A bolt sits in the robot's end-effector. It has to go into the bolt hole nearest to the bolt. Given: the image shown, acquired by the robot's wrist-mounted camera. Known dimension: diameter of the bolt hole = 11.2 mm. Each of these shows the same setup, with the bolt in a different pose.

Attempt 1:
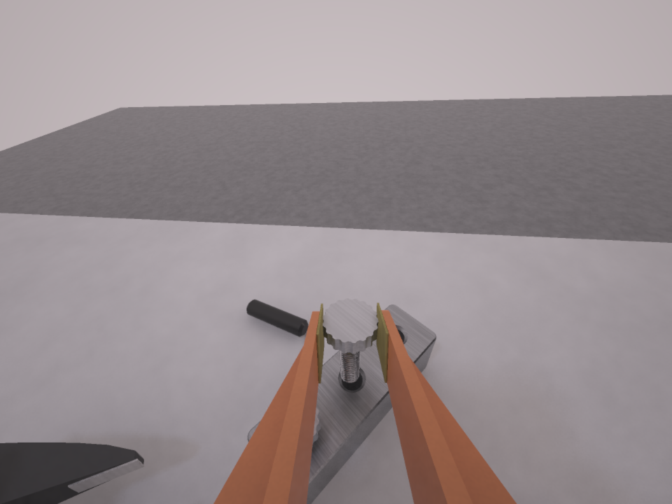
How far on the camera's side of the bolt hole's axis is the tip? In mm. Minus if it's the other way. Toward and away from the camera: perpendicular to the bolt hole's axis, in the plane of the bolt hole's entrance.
-1.1

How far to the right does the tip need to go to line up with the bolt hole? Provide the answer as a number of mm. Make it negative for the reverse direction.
1.1

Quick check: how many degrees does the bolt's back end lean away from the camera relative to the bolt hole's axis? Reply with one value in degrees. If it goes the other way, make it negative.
5
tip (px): [349, 374]
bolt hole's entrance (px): [352, 378]
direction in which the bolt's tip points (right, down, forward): [0.03, 0.81, 0.59]

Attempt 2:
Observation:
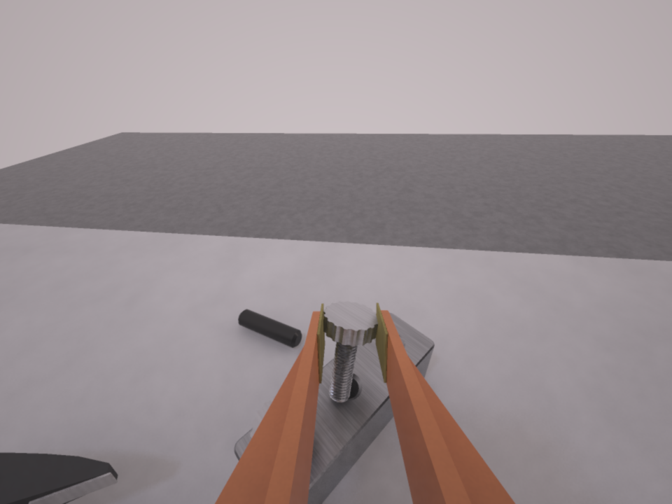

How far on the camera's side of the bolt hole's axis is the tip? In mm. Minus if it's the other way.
5.1

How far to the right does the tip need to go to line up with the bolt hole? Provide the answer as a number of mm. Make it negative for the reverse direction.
4.3

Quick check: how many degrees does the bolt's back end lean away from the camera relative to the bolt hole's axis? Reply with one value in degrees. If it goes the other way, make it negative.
19
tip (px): [339, 394]
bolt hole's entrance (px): [347, 385]
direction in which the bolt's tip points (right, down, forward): [-0.12, 0.95, 0.29]

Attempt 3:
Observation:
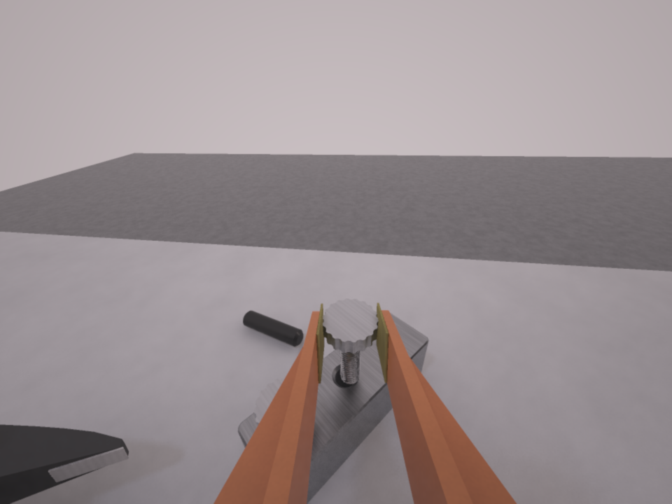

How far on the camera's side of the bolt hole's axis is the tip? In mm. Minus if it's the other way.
1.4

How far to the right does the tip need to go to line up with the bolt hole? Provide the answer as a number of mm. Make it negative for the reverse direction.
-2.4

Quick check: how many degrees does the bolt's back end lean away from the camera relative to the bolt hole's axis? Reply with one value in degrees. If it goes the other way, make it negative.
-3
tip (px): [350, 375]
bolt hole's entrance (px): [345, 375]
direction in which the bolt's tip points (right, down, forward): [0.03, 0.82, 0.57]

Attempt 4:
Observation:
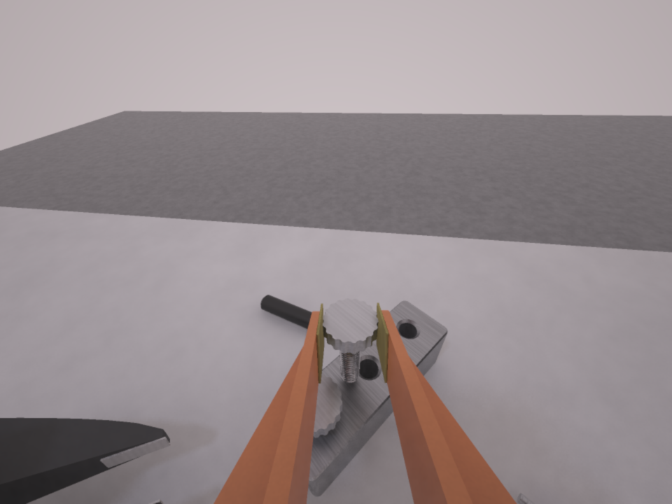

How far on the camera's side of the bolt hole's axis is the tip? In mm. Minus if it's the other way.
7.1

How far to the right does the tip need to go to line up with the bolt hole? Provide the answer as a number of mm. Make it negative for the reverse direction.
9.6

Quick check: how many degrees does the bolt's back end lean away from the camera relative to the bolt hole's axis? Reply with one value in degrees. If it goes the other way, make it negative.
4
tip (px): [349, 374]
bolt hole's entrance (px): [368, 367]
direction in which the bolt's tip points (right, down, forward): [0.03, 0.81, 0.59]

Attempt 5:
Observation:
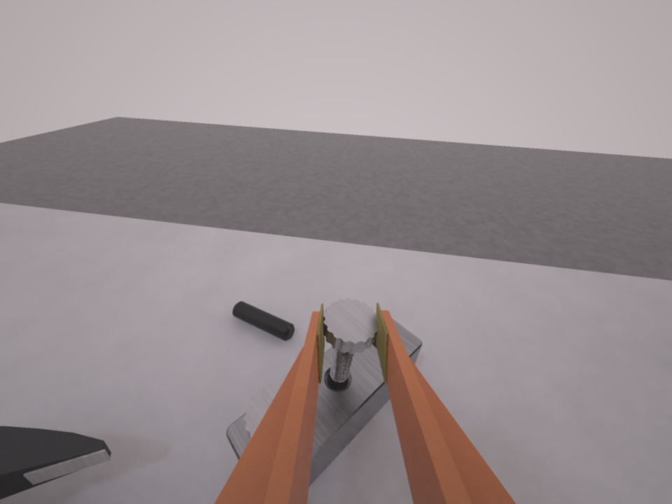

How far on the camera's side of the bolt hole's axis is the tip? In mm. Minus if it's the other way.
-1.6

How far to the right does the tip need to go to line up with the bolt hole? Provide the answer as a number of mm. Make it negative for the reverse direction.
-0.5
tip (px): [339, 373]
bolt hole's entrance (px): [337, 378]
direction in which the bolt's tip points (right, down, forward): [-0.11, 0.80, 0.59]

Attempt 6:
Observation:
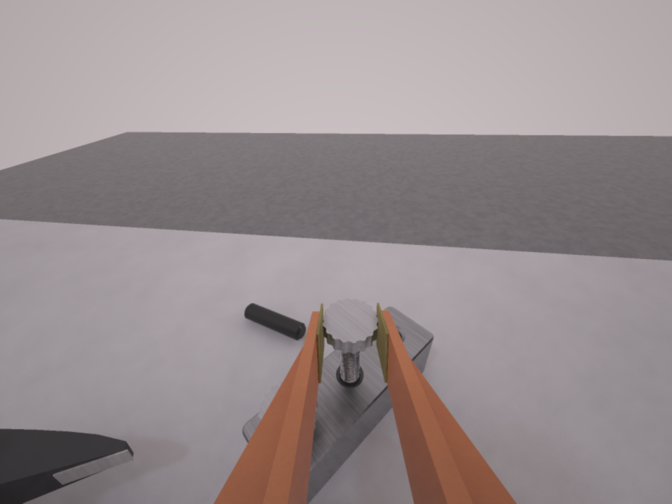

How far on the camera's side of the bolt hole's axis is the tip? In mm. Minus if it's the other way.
0.0

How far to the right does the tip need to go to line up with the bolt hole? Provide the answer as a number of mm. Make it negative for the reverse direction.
0.0

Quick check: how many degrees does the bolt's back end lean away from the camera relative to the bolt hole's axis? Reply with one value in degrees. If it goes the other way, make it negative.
0
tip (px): [349, 374]
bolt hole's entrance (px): [349, 374]
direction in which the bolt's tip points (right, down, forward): [0.03, 0.81, 0.59]
